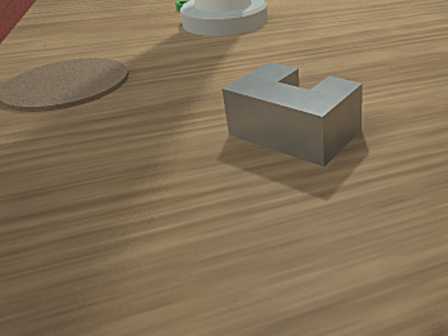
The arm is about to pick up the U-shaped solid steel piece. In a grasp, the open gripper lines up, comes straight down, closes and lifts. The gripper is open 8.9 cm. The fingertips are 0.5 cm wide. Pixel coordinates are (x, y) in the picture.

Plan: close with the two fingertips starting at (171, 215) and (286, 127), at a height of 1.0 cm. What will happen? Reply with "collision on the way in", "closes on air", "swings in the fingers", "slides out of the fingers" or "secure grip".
collision on the way in
